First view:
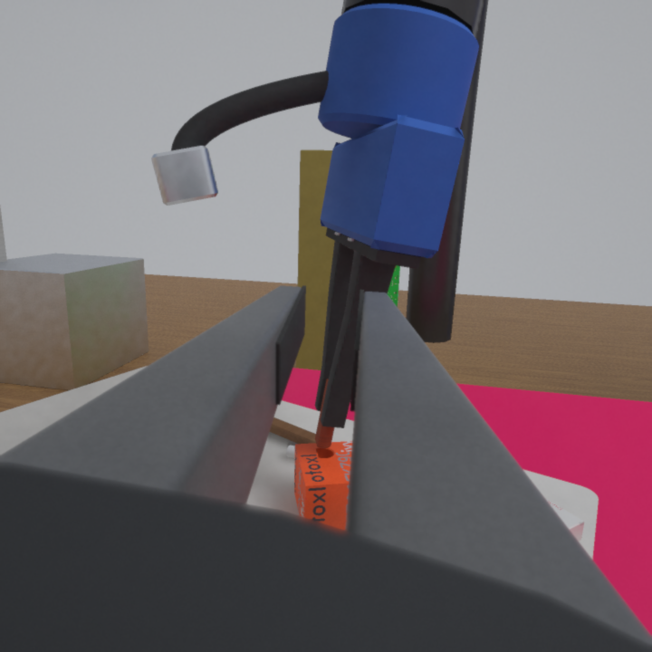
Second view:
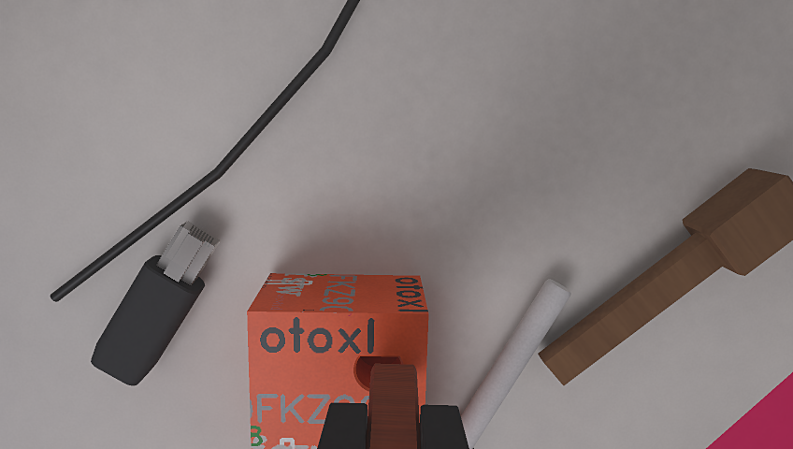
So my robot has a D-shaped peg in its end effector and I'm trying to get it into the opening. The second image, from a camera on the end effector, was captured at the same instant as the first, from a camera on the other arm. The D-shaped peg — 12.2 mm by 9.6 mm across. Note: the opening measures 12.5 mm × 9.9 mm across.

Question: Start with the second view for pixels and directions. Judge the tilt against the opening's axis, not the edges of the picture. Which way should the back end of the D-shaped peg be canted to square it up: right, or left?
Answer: It should be canted right.

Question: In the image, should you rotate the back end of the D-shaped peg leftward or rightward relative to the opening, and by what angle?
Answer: Rightward, 2°

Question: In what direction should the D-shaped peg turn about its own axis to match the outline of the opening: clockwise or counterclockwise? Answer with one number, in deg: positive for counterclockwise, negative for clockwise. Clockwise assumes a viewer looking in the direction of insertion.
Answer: 0

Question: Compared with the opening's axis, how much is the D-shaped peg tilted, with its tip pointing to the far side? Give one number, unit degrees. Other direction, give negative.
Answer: -8

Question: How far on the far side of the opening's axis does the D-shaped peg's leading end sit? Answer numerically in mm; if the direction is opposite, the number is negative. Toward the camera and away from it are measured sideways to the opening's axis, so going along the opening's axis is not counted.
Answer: -0.6
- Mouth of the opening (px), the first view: (323, 452)
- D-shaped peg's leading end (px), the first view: (321, 443)
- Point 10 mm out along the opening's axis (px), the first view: (324, 437)
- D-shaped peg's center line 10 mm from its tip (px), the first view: (324, 428)
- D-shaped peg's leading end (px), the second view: (393, 375)
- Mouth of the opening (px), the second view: (378, 370)
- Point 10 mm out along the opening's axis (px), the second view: (378, 388)
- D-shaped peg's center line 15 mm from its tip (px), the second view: (393, 412)
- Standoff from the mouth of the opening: 4.4 mm
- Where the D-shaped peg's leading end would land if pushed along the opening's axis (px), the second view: (393, 367)
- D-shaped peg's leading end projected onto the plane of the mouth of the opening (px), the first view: (321, 449)
